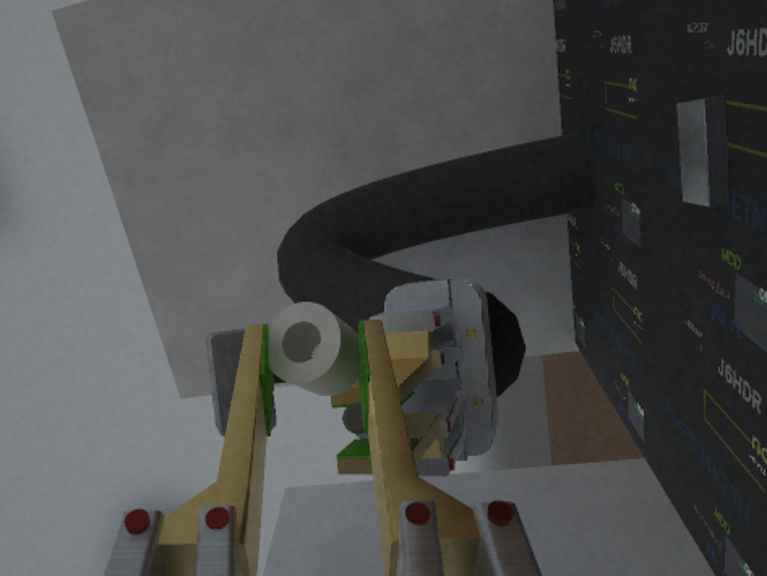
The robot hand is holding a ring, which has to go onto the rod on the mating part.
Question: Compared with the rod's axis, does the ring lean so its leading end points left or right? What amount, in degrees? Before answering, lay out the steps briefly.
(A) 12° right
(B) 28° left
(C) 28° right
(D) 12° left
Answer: Leading end at (328, 358)
10 mm back along its center line: (315, 350)
If it were straight, that would be at (322, 354)
The difference has a component of 7.1 px left
At about 3.57 px/mm, that's 7.1 / 3.57 = 2.0 mm
Its rear end leans asin(2.0 / 10) = 12° that way, so its leading end points right
So: A

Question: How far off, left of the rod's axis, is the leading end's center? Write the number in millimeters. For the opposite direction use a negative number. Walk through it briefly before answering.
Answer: Leading end at (328, 358), rod at (356, 418)
Gap along the axis ≈ 3.1 mm
Pushed straight on, it lands at (330, 359)
Its miss has a component of 25.1 px left
Scale that way ≈ 3.4 px/mm
Offset = 25.1 / 3.4 = 7.4 mm
So: 7.4

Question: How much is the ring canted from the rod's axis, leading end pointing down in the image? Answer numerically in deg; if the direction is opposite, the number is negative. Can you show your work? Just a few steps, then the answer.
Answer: Leading end at (328, 358)
10 mm back along its center line: (315, 350)
If it were straight, that would be at (322, 354)
The difference has a component of 4.6 px up in the image
At about 3.63 px/mm, that's 4.6 / 3.63 = 1.3 mm
Its rear end leans asin(1.3 / 10) = 7° that way, so its leading end points down in the image
So: 7

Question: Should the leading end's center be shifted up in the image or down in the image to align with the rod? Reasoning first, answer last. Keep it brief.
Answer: Leading end at (328, 358), rod at (356, 418)
Gap along the axis ≈ 3.1 mm
Pushed straight on, it lands at (330, 359)
Its miss has a component of 59.2 px up in the image
Scale that way ≈ 3.47 px/mm
Offset = 59.2 / 3.47 = 17.1 mm
So: down
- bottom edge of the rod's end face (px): (356, 429)
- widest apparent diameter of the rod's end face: 21 px
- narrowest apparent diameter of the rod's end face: 21 px
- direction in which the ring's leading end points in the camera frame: [0.41, 0.30, 0.86]
